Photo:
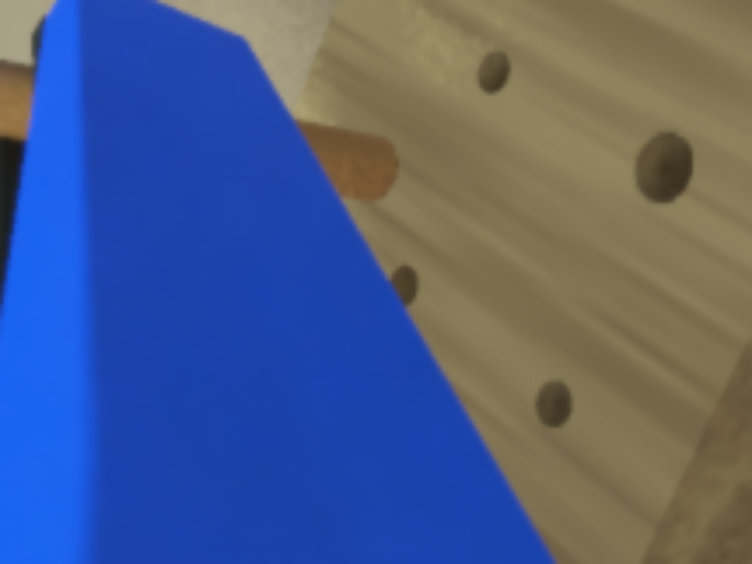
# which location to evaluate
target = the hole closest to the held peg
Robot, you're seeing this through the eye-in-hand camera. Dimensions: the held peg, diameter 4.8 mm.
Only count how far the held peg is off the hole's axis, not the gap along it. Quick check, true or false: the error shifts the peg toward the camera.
True
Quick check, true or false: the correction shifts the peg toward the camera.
False
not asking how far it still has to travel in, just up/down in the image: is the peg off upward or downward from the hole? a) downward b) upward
a
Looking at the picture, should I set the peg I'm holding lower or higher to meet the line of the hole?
higher
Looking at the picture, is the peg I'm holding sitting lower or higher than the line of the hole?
lower
